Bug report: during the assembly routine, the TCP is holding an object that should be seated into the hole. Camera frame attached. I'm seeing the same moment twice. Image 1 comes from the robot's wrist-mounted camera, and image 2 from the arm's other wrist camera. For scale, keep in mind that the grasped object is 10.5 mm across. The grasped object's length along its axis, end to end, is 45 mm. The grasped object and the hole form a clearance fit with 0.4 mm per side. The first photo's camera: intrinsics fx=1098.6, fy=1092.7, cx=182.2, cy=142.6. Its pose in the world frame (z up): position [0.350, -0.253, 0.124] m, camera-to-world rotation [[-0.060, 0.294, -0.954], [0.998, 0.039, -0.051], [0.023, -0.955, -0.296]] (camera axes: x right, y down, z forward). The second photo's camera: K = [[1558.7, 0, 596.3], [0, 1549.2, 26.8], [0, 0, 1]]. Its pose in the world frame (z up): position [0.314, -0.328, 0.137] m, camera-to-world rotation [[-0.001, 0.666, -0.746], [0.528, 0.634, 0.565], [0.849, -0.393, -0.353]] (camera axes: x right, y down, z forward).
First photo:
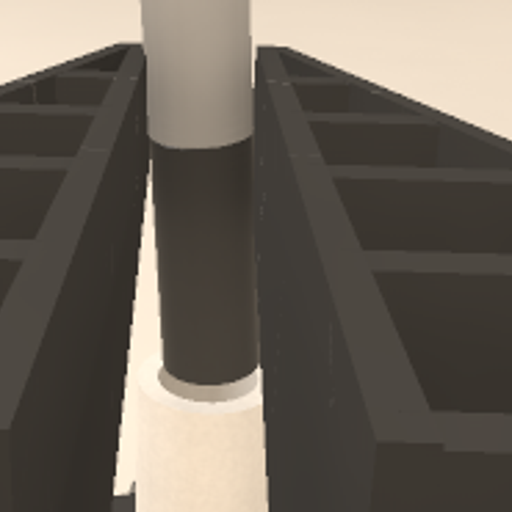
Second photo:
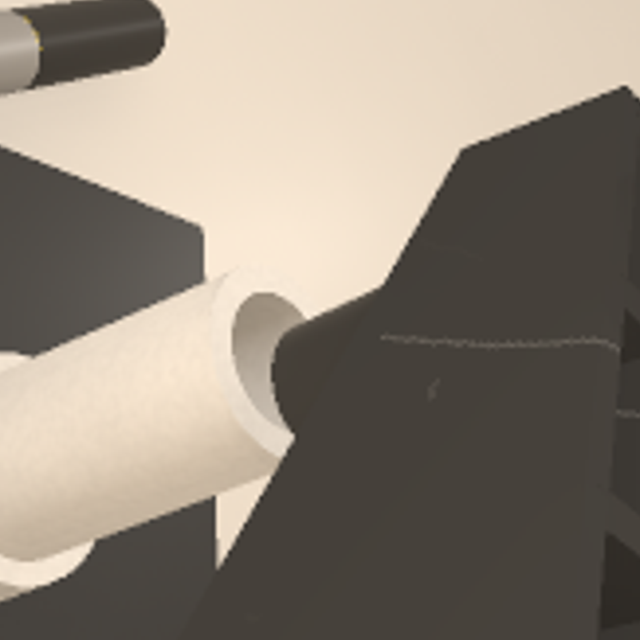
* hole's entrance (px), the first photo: (208, 376)
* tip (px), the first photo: (211, 362)
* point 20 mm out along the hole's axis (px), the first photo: (213, 210)
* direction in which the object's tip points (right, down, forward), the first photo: [0.05, 0.95, 0.32]
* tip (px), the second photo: (317, 392)
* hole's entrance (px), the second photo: (280, 360)
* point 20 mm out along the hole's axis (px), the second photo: (493, 274)
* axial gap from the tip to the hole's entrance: 4 mm
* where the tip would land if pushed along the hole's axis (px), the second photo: (276, 408)
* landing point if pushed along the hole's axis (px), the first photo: (210, 395)
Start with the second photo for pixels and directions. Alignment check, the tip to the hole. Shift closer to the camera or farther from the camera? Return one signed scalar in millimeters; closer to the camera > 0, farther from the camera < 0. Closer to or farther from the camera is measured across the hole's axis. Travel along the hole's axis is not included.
-3
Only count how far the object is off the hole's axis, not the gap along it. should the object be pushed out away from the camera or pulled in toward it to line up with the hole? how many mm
pushed out away from the camera, 3 mm
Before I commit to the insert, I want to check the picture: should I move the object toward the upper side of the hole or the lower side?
Move it toward the upper side in the picture.
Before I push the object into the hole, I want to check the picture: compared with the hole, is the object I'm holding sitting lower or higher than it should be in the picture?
lower
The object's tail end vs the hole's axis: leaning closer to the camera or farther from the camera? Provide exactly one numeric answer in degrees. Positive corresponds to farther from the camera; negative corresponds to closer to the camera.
-4.0
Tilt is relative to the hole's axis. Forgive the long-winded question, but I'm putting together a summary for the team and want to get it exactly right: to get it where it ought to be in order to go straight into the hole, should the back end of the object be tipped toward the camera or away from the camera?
Away
